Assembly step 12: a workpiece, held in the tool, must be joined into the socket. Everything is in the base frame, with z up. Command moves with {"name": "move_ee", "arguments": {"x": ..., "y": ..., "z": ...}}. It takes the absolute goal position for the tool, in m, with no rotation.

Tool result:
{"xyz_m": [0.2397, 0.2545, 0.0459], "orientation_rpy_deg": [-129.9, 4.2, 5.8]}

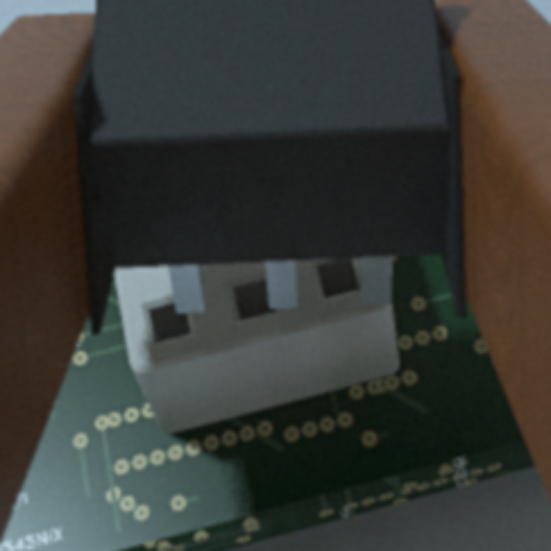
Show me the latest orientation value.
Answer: [-129.9, 4.2, 5.8]

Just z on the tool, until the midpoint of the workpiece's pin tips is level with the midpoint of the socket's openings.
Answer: {"name": "move_ee", "arguments": {"x": 0.2397, "y": 0.2545, "z": 0.0383}}

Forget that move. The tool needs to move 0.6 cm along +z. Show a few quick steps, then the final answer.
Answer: Now at [0.2397, 0.2545, 0.0459]
Move by [0.0000, 0.0000, 0.0060]
x: 0.2397 + 0.0000 = 0.2397
y: 0.2545 + 0.0000 = 0.2545
z: 0.0459 + 0.0060 = 0.0519
Answer: {"name": "move_ee", "arguments": {"x": 0.2397, "y": 0.2545, "z": 0.0519}}
